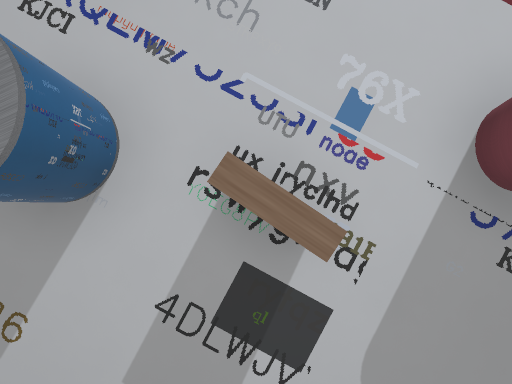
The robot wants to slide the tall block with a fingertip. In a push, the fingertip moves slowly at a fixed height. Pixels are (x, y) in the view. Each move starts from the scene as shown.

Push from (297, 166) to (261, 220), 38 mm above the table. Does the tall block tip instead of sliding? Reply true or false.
true

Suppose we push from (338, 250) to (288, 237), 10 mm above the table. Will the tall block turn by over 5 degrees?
Yes.

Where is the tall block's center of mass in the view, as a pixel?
(272, 206)
